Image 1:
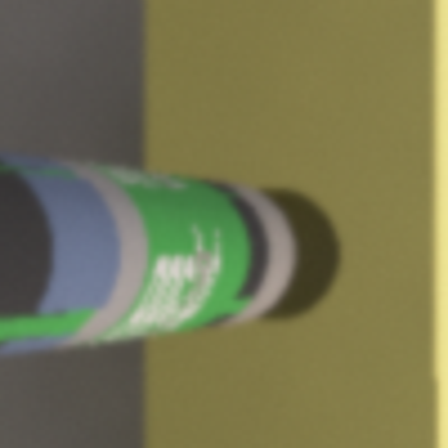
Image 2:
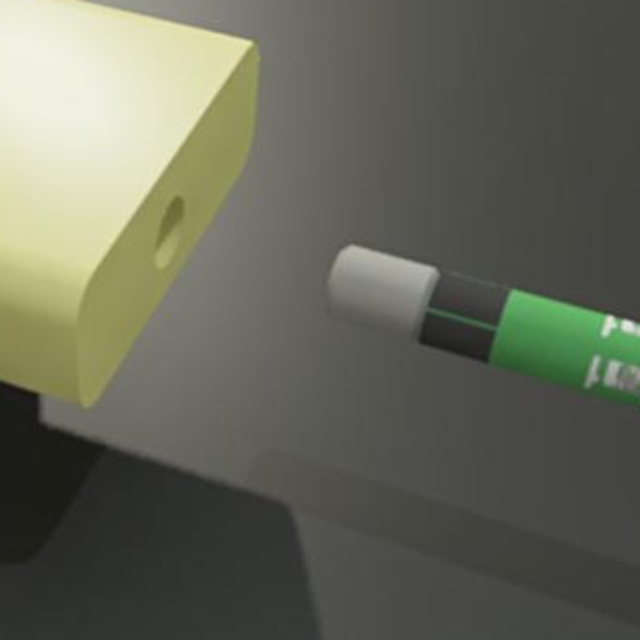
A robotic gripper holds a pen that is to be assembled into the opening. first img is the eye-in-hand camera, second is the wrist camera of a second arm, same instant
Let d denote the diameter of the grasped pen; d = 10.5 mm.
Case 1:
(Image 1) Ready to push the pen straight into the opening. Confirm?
Yes. It's lined up and straight, so push it straight in.
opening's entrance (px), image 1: [273, 254]
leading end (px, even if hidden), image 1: [225, 253]
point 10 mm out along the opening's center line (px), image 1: [255, 254]
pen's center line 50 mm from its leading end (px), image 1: [98, 253]
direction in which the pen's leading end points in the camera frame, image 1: [0.15, 0.00, 0.99]
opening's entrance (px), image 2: [169, 232]
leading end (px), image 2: [334, 280]
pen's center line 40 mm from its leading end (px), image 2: [622, 361]
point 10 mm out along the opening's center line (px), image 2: [233, 250]
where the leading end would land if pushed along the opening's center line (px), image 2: [169, 233]
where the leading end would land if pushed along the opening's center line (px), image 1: [272, 253]
